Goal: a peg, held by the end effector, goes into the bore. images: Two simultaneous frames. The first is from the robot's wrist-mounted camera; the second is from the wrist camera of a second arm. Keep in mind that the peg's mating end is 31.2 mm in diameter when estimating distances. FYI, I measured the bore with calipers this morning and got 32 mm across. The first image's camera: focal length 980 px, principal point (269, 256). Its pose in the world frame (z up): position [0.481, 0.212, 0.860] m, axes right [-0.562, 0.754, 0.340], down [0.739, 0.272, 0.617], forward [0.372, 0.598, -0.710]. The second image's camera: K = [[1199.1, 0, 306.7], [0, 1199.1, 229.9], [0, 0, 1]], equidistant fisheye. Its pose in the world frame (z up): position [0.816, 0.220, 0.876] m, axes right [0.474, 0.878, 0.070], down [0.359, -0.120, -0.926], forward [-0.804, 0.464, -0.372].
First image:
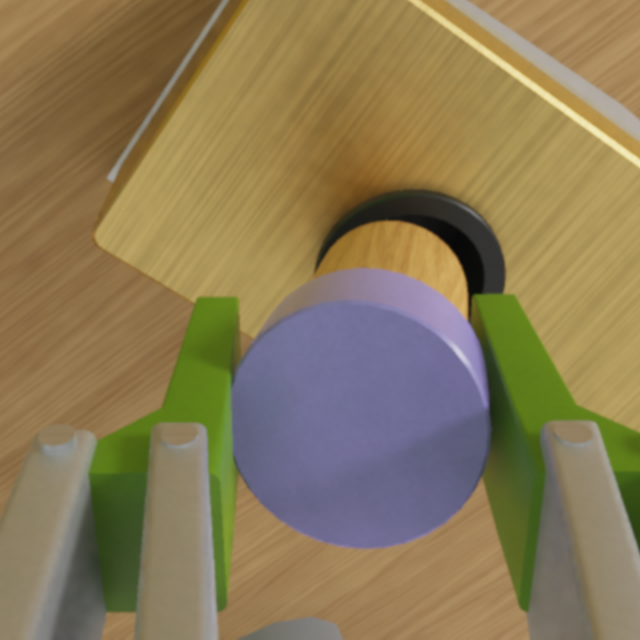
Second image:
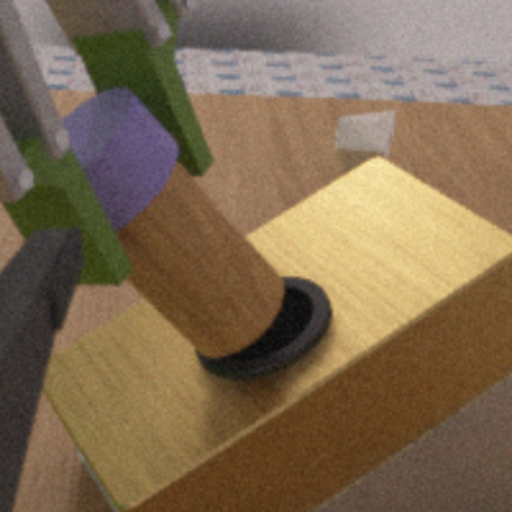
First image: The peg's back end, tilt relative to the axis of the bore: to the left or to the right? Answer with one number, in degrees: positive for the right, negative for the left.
-6
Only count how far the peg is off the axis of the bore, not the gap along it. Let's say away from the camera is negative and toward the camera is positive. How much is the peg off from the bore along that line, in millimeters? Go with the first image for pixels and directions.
+2.1 mm
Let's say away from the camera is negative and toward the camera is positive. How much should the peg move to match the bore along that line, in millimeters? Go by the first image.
-2.1 mm
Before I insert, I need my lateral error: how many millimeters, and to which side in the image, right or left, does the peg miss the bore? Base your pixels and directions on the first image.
4.4 mm, left
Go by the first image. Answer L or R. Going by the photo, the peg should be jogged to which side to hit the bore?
R
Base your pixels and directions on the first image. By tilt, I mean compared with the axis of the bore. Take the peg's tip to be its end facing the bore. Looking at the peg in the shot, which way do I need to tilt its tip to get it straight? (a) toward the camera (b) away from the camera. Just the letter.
a
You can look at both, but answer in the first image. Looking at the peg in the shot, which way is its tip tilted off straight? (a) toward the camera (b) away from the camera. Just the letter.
b
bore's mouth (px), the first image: (410, 282)
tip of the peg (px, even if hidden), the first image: (390, 292)
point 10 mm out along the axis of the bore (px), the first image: (415, 305)
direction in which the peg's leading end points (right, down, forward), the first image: [0.19, -0.23, 0.96]
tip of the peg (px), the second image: (242, 316)
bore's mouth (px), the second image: (260, 322)
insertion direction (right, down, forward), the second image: [0.32, 0.78, 0.54]
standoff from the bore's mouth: 6.4 mm
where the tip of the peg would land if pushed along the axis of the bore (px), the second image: (250, 333)
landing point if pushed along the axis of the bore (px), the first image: (388, 278)
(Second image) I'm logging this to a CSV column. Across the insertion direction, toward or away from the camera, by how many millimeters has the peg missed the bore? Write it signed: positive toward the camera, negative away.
2.8
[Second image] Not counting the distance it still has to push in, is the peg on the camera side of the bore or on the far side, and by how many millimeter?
On the camera side, 2.8 mm.
